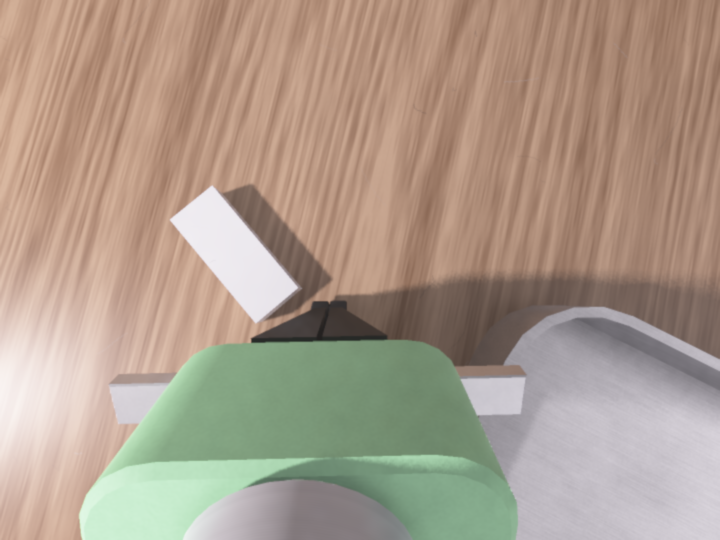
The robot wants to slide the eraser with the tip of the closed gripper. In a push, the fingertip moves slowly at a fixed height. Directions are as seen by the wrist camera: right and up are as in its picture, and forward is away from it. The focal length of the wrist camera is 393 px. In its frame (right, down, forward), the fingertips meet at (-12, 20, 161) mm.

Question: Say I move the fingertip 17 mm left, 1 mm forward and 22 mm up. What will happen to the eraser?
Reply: It slides, and turns counterclockwise by about 15° (seen from above).

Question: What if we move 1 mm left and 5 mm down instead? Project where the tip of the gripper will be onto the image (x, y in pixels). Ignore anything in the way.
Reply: (328, 330)
